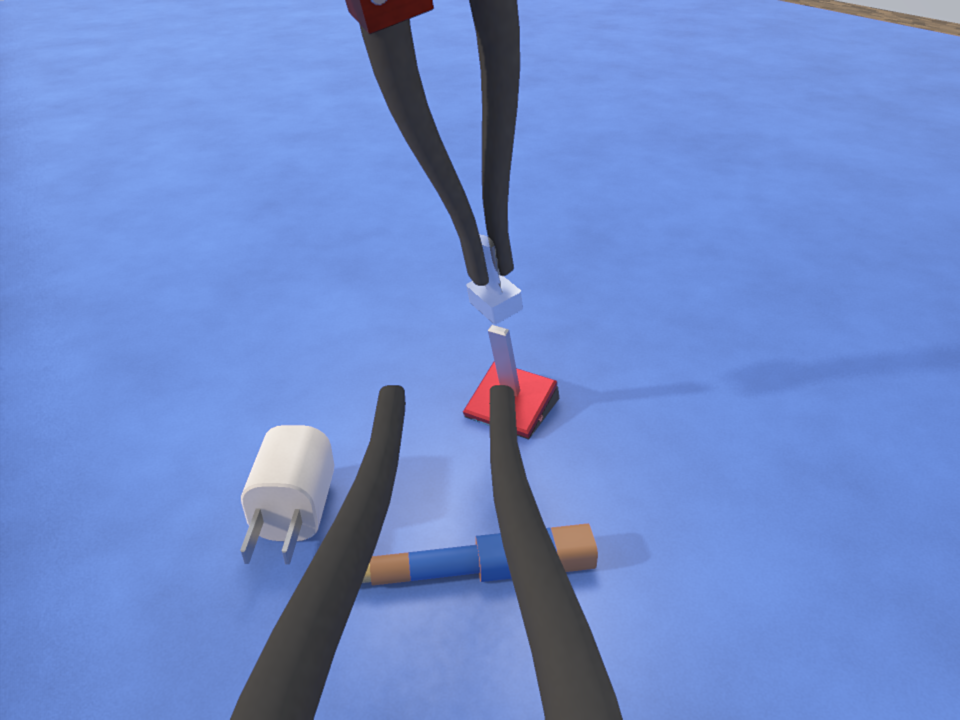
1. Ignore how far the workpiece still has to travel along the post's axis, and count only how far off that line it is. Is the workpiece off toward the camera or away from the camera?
away from the camera
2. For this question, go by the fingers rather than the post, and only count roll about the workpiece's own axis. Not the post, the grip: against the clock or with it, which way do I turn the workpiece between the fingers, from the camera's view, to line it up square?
with
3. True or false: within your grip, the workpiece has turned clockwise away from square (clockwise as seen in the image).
False
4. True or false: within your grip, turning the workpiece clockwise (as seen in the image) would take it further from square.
False
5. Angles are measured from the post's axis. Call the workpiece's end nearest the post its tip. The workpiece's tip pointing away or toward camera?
toward
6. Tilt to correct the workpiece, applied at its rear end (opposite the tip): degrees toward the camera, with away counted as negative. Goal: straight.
5°
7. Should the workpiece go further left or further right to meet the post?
left
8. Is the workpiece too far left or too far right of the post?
right
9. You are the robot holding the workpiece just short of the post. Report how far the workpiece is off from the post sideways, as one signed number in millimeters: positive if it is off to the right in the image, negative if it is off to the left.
+1 mm
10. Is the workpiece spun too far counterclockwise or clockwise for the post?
Clockwise
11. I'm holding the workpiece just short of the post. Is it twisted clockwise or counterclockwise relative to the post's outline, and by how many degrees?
Clockwise, 28 degrees.
